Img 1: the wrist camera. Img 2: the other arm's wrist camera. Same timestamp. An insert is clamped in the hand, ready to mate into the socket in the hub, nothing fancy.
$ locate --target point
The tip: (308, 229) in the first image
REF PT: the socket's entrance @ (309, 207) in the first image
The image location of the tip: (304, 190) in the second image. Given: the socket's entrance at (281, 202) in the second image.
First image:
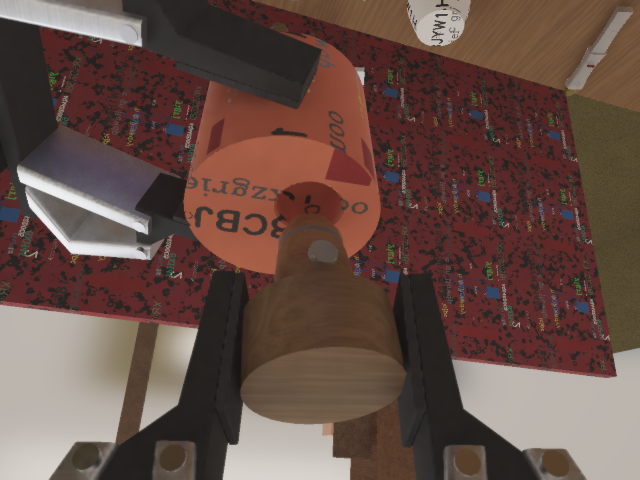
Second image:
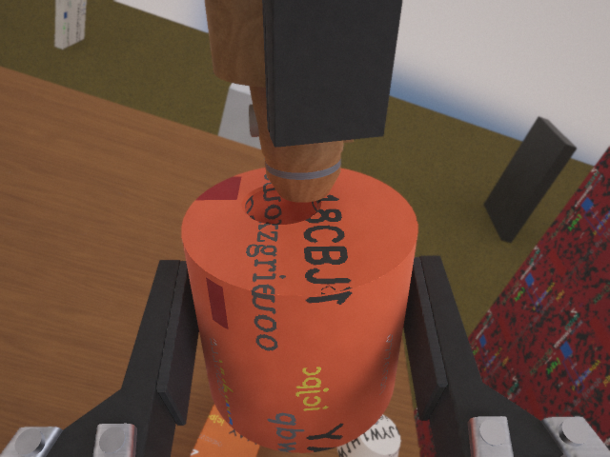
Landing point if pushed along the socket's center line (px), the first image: (308, 221)
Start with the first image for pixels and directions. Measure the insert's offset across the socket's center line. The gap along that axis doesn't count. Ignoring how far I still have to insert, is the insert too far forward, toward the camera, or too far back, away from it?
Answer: It's too far back.
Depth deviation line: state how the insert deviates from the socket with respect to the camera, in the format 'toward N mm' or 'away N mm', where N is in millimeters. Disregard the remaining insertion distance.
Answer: away 5.6 mm
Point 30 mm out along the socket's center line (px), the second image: (276, 80)
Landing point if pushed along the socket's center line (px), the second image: (304, 200)
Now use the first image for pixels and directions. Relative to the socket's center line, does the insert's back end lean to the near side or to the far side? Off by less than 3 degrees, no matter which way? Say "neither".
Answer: neither
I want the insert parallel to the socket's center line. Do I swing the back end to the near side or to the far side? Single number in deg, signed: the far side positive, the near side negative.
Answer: 1
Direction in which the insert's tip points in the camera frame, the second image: [0.03, 0.86, 0.52]
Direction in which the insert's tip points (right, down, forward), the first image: [-0.08, -0.74, 0.67]
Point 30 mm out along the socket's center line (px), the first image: (310, 297)
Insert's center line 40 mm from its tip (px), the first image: (321, 356)
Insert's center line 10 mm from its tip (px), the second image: (302, 151)
